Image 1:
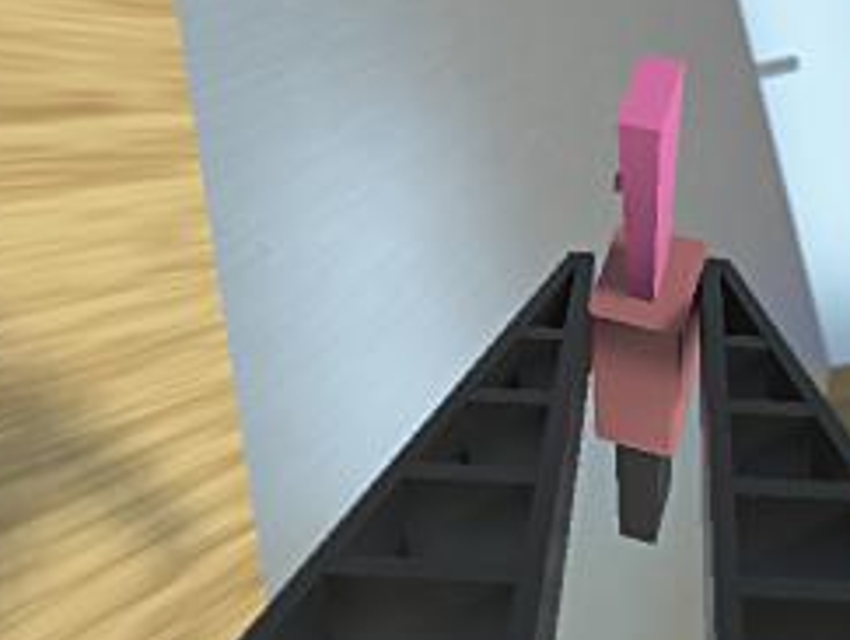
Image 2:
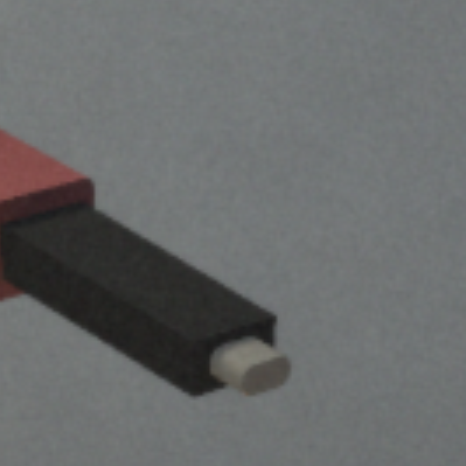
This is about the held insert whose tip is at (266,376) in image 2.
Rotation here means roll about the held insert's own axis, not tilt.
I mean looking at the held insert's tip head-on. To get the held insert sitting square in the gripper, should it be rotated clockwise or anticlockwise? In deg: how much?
13 deg clockwise
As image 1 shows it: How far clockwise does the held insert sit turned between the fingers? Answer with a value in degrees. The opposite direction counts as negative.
13
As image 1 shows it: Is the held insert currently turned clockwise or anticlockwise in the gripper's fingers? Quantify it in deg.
13 deg clockwise
